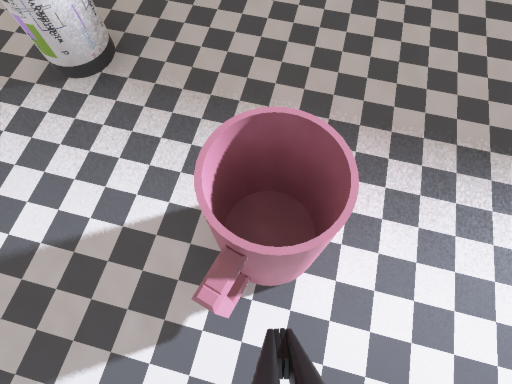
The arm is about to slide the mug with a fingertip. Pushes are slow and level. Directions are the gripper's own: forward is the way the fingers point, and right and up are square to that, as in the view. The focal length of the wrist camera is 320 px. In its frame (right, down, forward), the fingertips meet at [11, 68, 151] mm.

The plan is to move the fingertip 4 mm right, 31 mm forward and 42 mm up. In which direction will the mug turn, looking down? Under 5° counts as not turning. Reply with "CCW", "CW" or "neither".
CCW

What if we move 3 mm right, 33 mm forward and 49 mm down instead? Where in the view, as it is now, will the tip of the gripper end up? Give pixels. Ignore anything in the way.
[280, 370]

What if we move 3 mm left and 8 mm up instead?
[273, 322]

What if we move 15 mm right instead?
[311, 336]

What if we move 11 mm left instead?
[256, 337]

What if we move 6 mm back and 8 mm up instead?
[280, 330]

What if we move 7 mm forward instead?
[278, 327]

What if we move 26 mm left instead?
[225, 337]

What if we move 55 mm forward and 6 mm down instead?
[272, 287]
